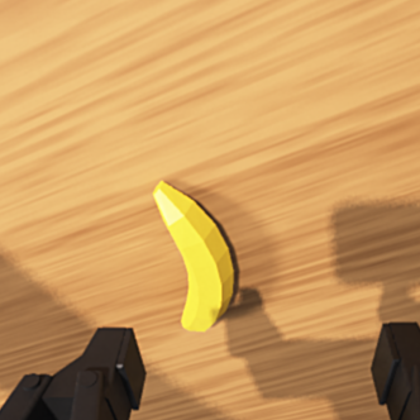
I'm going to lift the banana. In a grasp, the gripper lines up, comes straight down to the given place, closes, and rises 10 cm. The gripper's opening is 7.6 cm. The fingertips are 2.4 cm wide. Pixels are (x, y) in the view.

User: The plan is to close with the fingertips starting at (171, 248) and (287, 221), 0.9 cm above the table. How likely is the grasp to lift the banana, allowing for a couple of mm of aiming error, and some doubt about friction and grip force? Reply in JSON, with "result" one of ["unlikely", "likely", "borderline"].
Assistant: {"result": "likely"}
